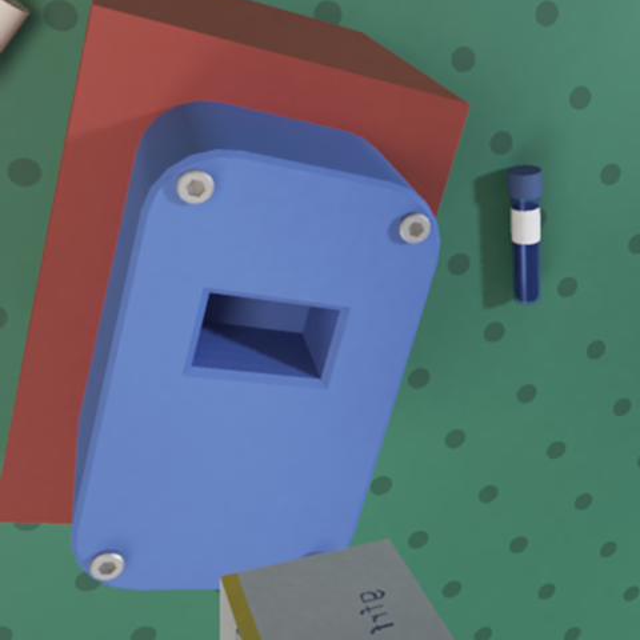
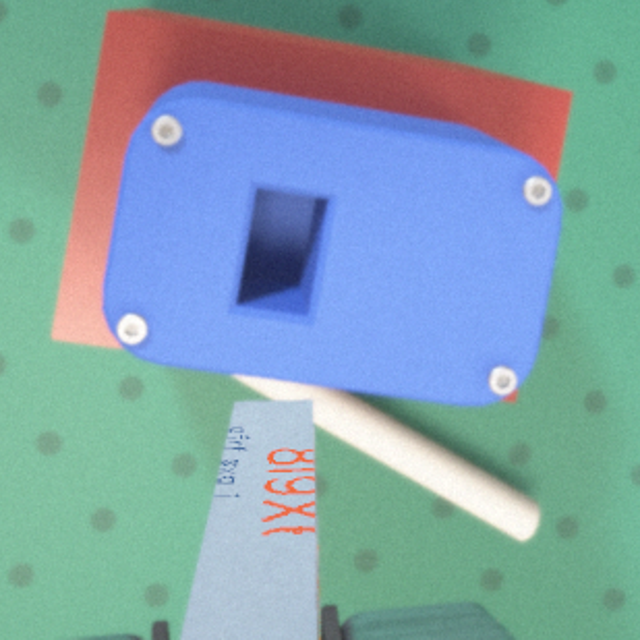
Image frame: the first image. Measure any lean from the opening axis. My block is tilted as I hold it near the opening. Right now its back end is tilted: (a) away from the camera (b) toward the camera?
b
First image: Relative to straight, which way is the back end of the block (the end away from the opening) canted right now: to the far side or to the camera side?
Camera side
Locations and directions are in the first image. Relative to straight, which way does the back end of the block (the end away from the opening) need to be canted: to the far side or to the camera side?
Far side
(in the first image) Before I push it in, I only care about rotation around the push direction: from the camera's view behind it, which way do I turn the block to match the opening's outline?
Clockwise
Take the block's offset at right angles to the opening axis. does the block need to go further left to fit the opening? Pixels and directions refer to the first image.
no
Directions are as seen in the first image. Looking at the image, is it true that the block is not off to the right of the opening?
Yes
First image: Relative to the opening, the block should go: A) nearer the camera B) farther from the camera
B
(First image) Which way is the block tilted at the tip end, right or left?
Left
